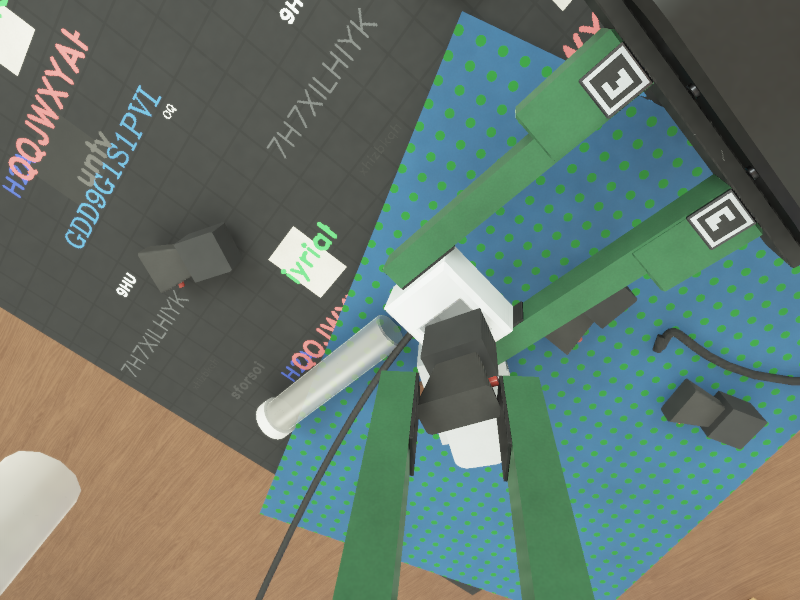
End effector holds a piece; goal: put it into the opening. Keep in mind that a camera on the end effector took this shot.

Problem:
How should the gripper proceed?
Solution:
Swing the piece's tail end 4 degrees left and 4 degrees away from the camera, pivoting on its leading end. Roll it 20 degrees counterclockwise, as seen from its tail end. Shift the piece 3 mm left and 4 mm away from the camera. Then slide it straight in.

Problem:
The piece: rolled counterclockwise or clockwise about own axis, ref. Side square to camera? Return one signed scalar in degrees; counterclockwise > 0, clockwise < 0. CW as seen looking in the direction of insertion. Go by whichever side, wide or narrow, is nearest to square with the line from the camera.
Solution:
24

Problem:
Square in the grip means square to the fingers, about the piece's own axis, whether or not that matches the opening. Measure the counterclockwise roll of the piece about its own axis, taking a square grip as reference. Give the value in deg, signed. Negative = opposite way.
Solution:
24

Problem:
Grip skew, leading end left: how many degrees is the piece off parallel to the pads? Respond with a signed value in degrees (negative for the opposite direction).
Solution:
-2
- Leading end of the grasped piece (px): [460, 333]
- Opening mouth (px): [453, 329]
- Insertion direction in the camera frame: [0.20, -0.51, 0.84]
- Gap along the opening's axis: 8 mm
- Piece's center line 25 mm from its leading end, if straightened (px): [454, 370]
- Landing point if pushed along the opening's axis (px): [462, 323]
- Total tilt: 6 degrees
